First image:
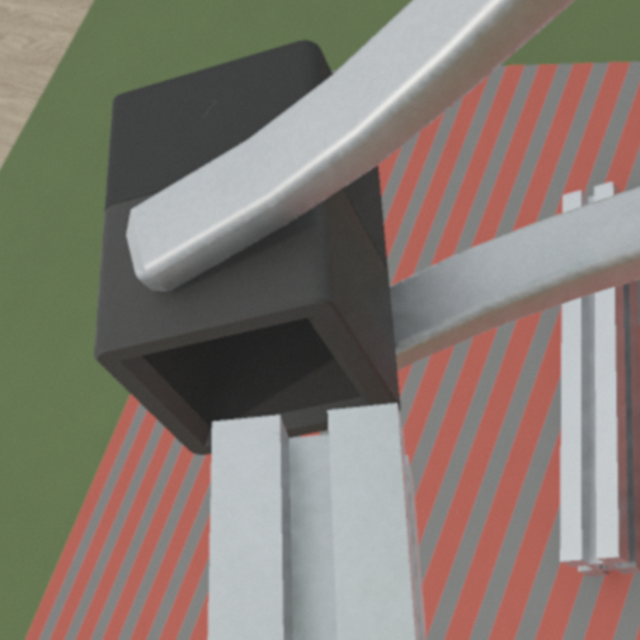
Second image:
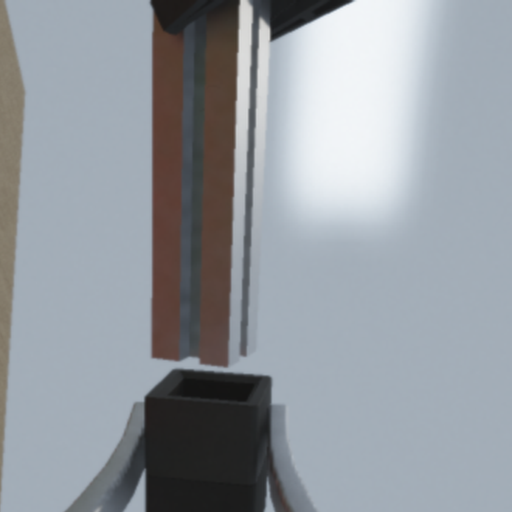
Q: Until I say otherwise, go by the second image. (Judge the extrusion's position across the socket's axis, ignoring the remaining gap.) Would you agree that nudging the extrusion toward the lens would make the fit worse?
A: Yes
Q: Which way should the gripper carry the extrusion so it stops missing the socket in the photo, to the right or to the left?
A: It should carry it to the right.
